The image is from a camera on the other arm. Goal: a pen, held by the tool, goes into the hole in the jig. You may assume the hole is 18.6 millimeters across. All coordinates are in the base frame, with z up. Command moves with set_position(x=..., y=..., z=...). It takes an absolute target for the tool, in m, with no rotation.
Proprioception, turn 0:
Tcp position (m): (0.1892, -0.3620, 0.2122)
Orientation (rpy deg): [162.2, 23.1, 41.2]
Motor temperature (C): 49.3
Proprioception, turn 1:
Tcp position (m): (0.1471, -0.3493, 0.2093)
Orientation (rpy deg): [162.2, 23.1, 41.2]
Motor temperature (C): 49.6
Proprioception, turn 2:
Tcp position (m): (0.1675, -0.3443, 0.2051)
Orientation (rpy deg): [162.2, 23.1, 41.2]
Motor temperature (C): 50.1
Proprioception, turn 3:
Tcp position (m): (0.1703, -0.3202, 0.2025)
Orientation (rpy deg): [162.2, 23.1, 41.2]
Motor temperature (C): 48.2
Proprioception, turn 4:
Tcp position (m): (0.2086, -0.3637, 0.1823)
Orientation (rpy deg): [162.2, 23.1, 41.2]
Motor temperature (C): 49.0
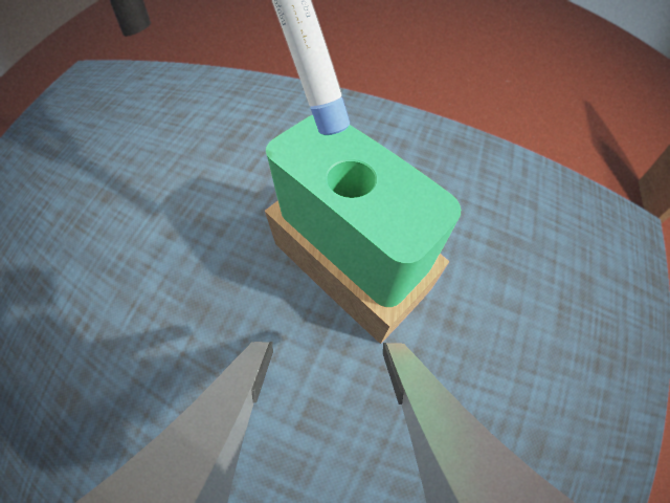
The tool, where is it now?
(0.2086, -0.3637, 0.1823)
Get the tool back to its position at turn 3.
set_position(x=0.1703, y=-0.3202, z=0.2025)
